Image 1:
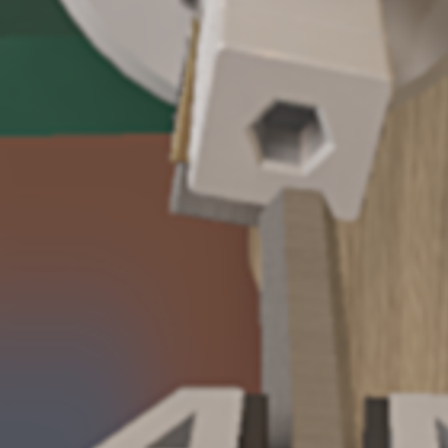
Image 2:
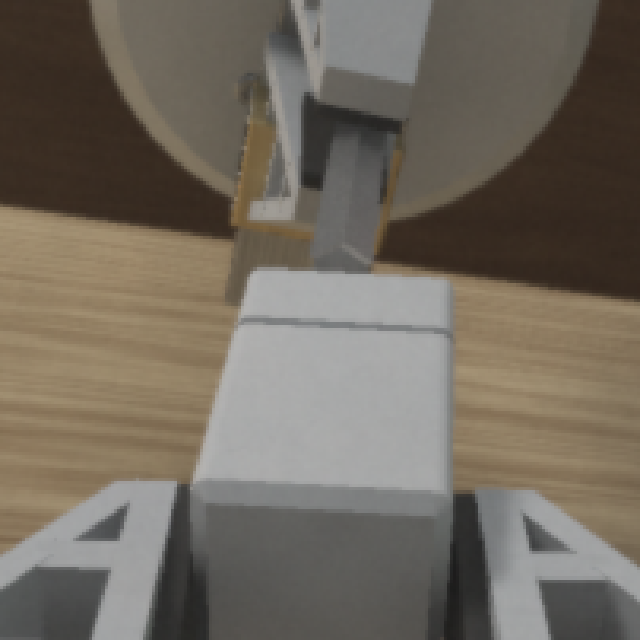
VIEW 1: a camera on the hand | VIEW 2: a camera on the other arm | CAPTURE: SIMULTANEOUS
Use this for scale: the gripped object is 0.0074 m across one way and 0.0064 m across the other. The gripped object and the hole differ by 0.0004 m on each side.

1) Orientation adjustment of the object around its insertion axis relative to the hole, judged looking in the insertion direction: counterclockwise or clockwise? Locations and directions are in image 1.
clockwise
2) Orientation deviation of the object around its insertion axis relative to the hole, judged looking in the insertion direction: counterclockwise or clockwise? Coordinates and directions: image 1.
counterclockwise
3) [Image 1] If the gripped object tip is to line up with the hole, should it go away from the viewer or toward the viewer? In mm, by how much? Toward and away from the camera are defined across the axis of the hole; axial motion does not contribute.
2 mm away
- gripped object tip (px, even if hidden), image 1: (298, 215)
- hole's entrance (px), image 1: (290, 137)
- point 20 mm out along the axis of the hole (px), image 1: (293, 235)
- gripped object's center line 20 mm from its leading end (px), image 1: (305, 335)
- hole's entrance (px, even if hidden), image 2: (348, 371)
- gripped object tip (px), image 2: (338, 277)
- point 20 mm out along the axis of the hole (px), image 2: (360, 278)
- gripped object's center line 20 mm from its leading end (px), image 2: (349, 204)
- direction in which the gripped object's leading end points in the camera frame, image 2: [-0.04, 0.56, -0.82]
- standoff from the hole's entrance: 20 mm
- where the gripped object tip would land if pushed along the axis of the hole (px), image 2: (324, 369)
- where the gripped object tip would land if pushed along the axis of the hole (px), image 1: (294, 118)
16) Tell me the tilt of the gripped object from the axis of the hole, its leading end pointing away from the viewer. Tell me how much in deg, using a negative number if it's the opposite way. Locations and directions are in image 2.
0
